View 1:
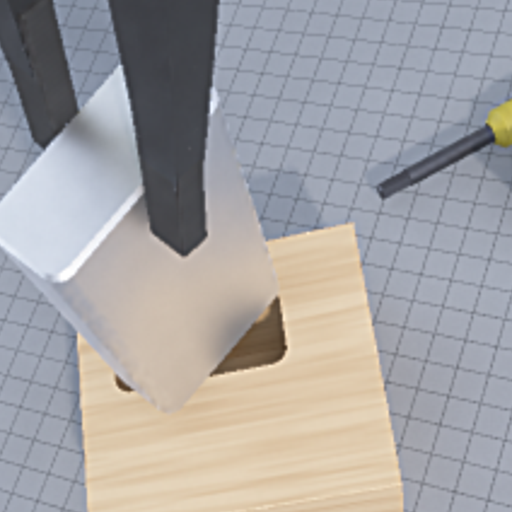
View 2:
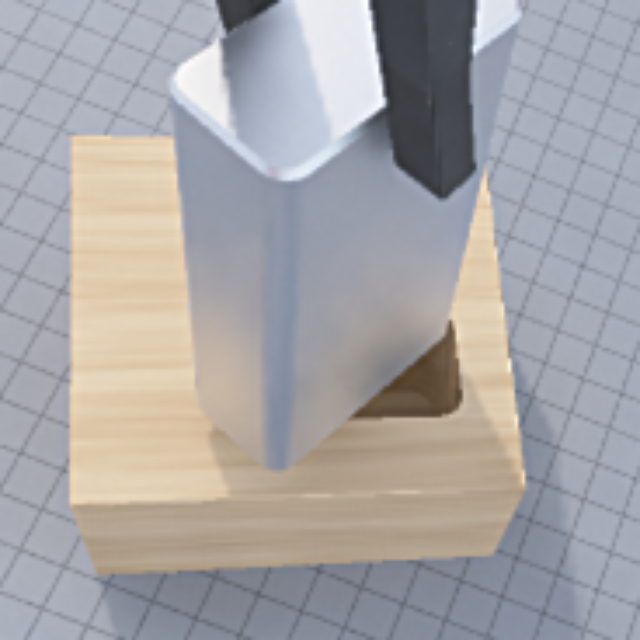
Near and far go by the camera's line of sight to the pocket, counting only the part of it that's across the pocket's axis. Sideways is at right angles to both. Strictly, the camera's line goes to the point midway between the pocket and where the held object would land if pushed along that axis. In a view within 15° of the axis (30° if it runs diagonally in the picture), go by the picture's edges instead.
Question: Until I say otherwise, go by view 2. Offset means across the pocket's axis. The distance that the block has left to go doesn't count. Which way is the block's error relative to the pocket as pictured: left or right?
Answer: Left

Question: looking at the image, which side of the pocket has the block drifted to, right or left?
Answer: left

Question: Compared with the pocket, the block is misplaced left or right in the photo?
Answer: Left

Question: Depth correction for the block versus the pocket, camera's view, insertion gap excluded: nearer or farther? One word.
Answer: farther

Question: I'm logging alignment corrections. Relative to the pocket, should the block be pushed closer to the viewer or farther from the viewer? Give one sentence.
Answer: It should be pushed farther from the viewer.

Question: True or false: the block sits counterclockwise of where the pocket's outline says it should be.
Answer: True.

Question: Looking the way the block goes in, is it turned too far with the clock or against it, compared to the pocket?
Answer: Against it

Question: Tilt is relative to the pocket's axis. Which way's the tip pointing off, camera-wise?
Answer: Toward the camera.

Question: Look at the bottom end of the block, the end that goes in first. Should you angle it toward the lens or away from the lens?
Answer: away
